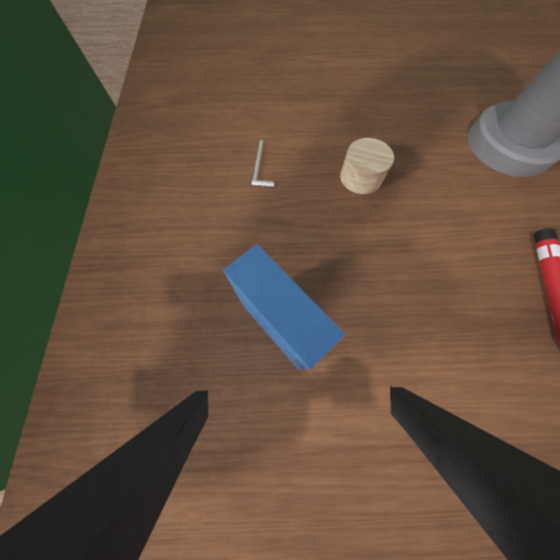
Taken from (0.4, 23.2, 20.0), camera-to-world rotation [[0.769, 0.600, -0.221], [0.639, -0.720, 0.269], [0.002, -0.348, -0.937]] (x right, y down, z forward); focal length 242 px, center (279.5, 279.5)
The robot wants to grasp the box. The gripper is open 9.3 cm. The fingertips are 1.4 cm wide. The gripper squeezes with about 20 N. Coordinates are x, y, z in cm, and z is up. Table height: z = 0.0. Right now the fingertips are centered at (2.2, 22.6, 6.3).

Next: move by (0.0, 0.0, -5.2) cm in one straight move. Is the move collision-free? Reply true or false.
true

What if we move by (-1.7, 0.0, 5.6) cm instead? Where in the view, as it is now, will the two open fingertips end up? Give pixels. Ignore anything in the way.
(119, 387) and (419, 382)

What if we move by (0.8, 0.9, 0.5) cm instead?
(229, 400) and (418, 397)

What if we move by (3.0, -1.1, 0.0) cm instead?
(236, 468) and (433, 463)

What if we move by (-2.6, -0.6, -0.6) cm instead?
(169, 377) and (337, 374)
